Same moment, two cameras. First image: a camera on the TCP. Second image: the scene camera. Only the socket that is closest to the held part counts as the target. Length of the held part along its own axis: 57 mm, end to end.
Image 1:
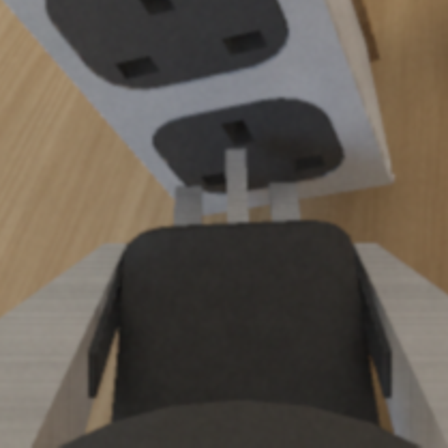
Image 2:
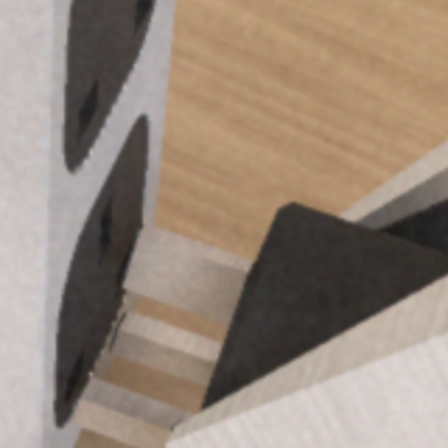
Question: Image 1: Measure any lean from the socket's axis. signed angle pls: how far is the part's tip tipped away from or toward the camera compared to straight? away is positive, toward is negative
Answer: -6.5°
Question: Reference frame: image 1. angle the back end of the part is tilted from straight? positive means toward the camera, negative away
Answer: -6.5°
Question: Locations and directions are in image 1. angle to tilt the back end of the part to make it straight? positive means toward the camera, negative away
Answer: +6.5°
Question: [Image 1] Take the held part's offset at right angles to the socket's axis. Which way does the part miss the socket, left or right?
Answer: left
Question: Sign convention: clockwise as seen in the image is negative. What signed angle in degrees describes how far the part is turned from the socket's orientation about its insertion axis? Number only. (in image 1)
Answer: -19.3
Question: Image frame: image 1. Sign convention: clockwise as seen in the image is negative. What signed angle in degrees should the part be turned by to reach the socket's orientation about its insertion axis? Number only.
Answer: 19.3
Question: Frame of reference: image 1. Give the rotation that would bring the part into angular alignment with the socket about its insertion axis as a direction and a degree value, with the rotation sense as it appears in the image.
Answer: anticlockwise 19.3 deg
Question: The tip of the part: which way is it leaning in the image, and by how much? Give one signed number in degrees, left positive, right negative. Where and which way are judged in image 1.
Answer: 2.3°
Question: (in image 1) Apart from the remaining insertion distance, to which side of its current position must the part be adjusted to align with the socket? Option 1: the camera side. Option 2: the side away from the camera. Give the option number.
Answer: 1
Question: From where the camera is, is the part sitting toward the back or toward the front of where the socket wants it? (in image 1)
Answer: back
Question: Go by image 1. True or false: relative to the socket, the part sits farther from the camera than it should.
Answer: True
